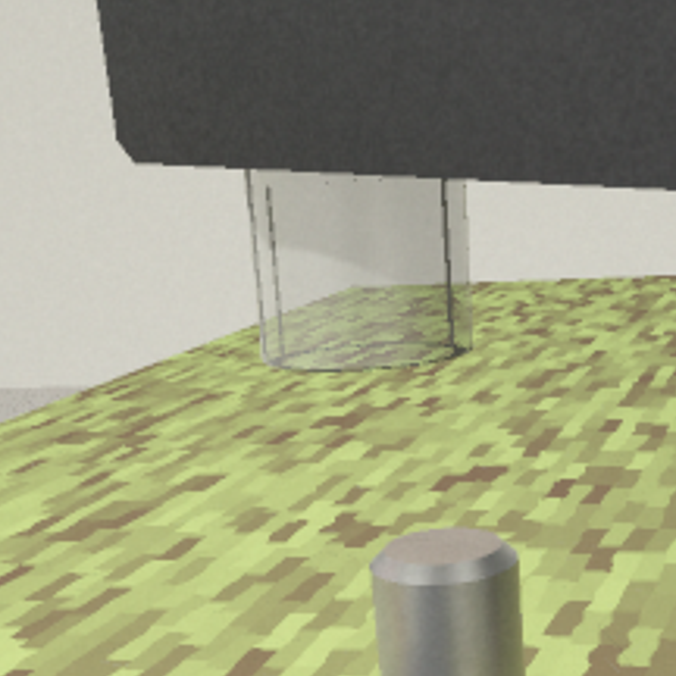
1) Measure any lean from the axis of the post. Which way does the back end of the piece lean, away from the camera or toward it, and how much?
Away from the camera, 2.2 degrees.
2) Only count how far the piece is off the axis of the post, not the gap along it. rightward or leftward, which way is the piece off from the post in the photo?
leftward
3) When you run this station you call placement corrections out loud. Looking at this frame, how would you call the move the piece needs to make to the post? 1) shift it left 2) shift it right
2
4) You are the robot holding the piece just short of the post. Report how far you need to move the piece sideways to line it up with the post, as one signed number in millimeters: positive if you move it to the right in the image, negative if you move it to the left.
+5.6 mm
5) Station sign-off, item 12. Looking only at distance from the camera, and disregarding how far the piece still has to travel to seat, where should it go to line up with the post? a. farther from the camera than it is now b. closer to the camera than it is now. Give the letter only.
a
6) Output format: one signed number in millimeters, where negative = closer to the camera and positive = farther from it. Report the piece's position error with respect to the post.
-5.6
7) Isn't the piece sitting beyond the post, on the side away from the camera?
No
